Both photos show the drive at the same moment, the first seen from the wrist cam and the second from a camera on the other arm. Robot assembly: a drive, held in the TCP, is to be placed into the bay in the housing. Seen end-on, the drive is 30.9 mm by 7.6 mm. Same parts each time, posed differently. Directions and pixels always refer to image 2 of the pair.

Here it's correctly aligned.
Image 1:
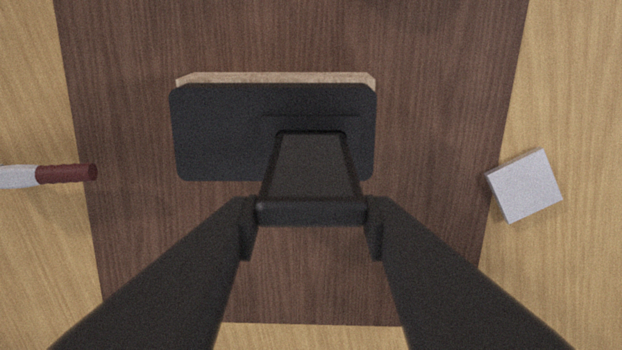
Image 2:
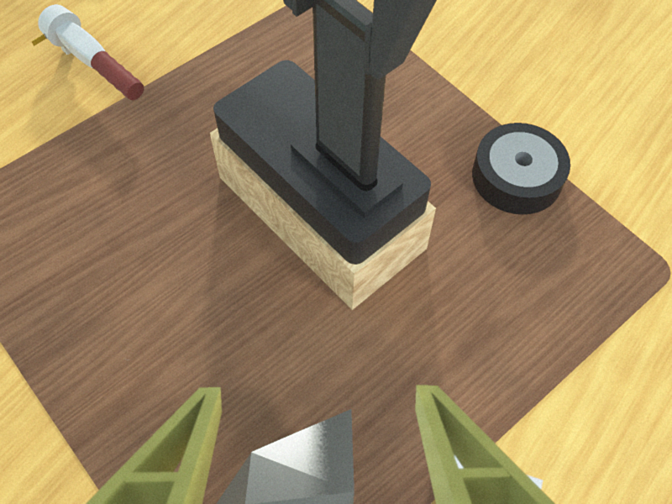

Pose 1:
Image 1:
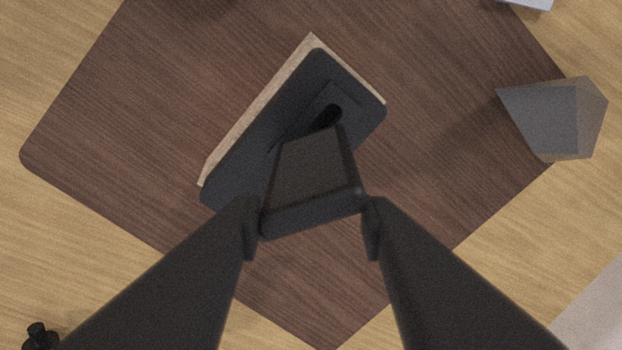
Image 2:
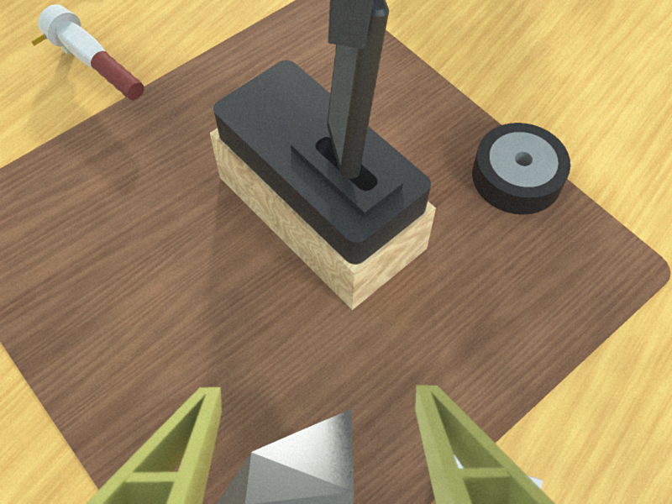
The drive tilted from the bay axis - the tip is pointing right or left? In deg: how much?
4.8° left

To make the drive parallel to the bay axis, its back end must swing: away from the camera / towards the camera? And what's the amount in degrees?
4.1° towards

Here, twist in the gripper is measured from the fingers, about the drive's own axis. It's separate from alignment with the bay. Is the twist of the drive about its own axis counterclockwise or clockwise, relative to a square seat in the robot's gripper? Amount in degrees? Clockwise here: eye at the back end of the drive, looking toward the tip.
19.5° counterclockwise

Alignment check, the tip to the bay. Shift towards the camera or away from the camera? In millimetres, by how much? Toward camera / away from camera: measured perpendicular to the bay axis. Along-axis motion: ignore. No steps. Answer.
2.4 mm towards
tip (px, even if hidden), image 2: (342, 150)
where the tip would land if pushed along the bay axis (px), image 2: (342, 158)

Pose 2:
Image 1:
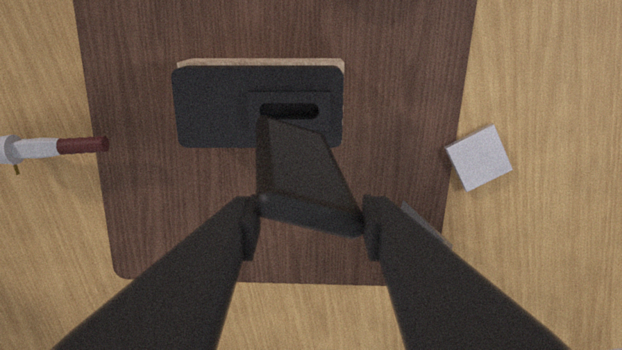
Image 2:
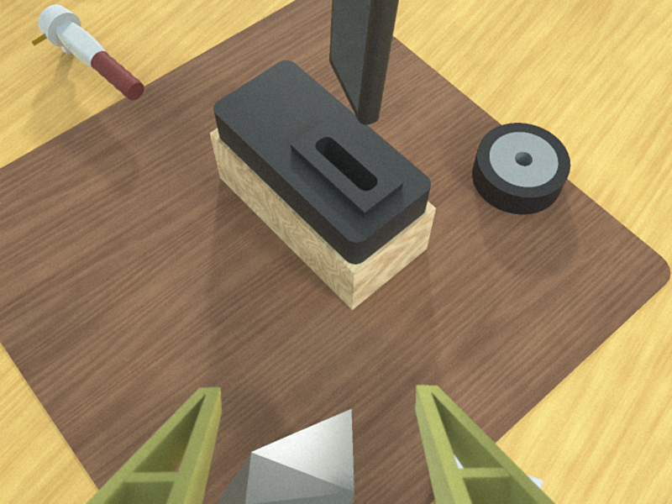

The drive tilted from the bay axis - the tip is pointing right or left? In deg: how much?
2.2° left

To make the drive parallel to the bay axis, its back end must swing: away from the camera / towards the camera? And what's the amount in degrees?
7.7° away

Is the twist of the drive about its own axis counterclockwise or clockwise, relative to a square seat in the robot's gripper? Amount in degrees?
19.4° clockwise

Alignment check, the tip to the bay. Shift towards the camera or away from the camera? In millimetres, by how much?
2.1 mm away
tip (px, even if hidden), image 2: (353, 89)
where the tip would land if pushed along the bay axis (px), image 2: (350, 167)

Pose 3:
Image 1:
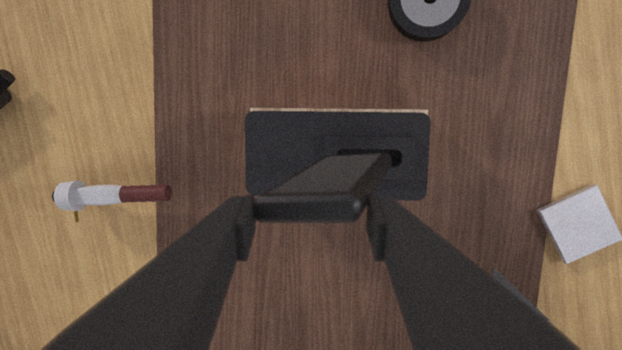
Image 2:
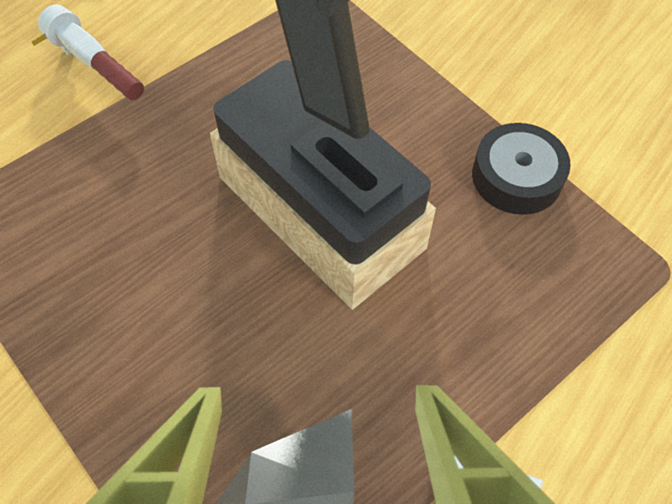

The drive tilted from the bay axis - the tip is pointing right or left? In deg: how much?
9.5° right

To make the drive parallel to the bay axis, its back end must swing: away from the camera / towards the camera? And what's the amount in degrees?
5.9° towards

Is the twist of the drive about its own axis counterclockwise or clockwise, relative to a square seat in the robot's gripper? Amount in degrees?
5.6° counterclockwise

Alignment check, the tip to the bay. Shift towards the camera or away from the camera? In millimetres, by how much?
4.6 mm towards
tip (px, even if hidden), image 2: (336, 120)
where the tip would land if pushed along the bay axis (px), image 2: (336, 153)
